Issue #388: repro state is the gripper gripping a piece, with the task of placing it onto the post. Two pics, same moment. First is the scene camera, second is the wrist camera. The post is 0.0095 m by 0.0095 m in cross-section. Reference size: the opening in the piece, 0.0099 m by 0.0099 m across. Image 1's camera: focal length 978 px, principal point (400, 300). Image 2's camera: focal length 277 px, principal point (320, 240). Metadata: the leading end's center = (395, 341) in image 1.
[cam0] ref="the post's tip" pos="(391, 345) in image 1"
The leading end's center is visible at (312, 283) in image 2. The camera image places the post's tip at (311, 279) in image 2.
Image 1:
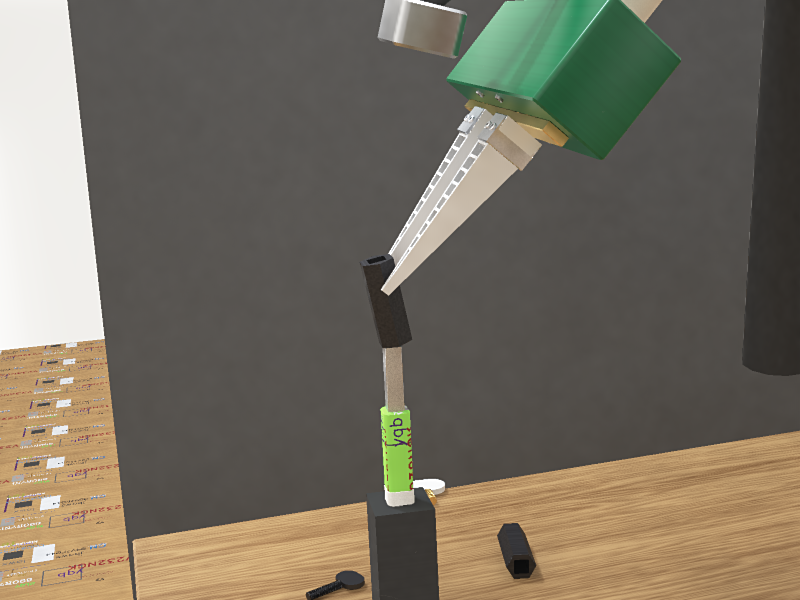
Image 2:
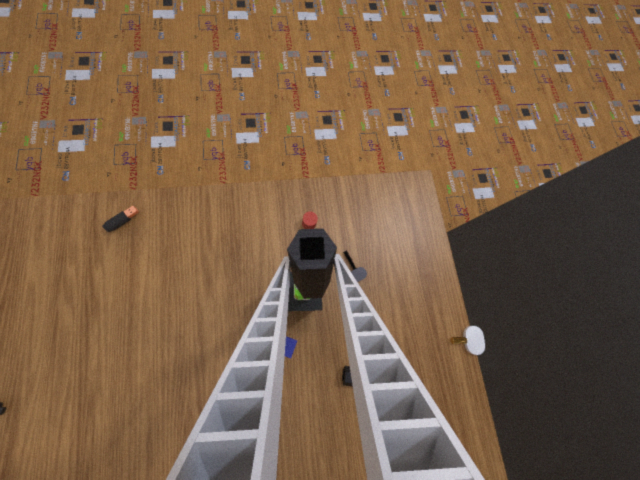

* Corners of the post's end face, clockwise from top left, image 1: (382, 344), (398, 343), (401, 346), (384, 348)
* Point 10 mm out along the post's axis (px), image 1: (390, 328)
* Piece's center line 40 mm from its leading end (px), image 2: (312, 256)
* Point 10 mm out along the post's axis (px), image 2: (312, 276)
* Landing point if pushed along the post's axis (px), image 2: (311, 283)
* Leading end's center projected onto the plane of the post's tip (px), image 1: (395, 345)

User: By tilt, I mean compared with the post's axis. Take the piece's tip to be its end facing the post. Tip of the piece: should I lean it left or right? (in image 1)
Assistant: Left.

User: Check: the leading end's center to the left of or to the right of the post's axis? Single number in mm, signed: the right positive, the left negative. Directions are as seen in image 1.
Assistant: +2.3

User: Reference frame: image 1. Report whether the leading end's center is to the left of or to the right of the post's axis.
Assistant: Right

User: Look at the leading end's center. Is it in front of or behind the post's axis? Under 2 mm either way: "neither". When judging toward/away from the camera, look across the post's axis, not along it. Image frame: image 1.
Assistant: neither

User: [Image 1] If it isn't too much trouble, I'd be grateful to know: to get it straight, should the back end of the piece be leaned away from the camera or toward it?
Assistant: Away

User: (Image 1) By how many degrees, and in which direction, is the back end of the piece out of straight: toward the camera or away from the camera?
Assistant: 6°, toward the camera
